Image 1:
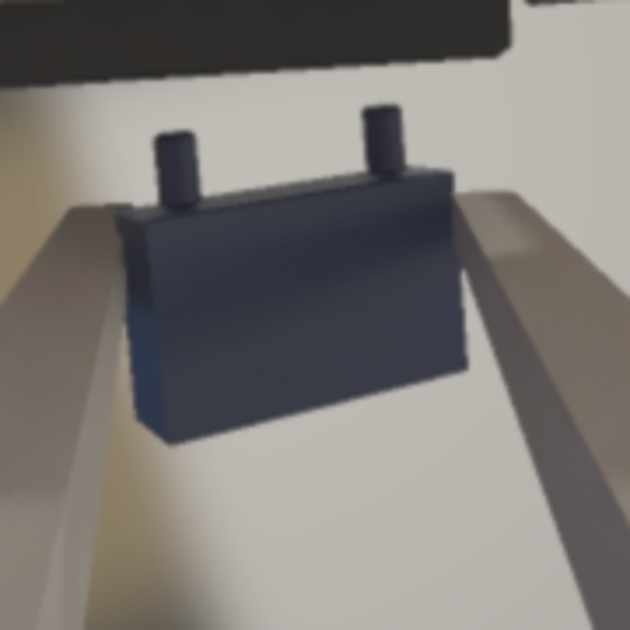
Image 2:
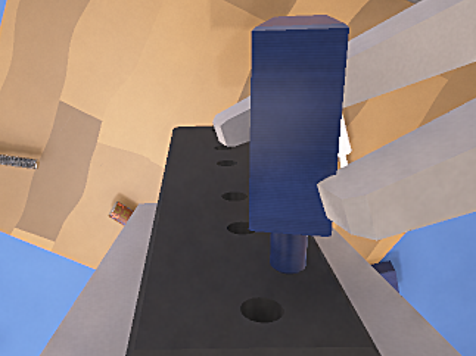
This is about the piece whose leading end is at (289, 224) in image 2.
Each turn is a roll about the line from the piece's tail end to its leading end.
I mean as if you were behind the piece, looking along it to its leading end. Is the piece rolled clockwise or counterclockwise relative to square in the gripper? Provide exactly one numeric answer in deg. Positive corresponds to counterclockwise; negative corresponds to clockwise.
-26

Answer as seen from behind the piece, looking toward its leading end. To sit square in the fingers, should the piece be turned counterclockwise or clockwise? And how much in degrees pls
counterclockwise, 26 degrees

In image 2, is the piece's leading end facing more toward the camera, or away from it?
away
